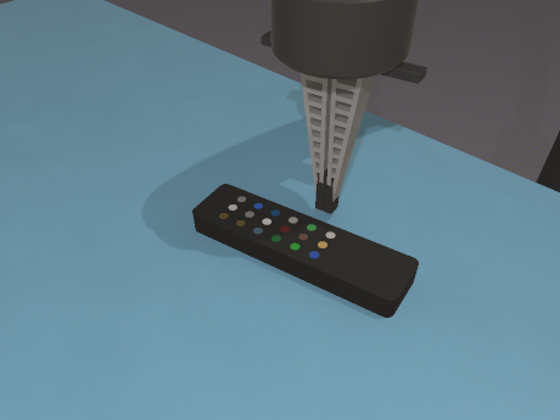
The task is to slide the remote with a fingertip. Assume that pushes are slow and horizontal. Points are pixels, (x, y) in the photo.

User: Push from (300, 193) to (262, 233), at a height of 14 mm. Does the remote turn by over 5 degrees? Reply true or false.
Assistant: true
